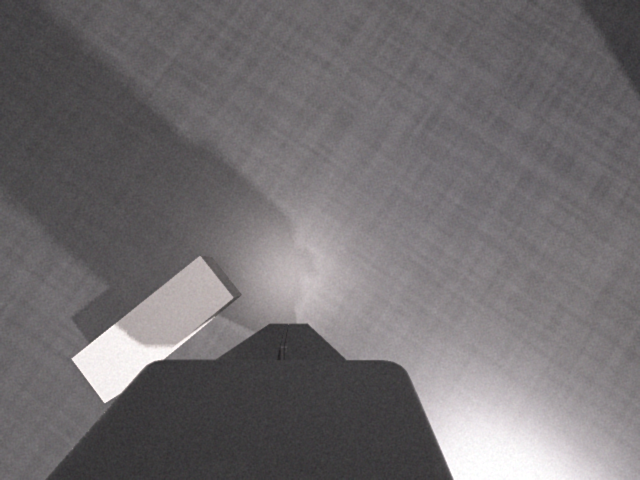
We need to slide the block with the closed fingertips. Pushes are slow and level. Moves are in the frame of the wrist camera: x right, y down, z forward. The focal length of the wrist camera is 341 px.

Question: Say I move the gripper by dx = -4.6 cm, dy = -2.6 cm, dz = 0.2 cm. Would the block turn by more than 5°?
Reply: Yes.

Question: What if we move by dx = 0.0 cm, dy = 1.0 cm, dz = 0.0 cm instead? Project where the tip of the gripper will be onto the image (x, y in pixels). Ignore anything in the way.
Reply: [289, 356]

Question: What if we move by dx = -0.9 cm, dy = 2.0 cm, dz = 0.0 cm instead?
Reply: [270, 378]

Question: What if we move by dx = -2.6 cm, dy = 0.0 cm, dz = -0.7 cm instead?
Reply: [231, 341]
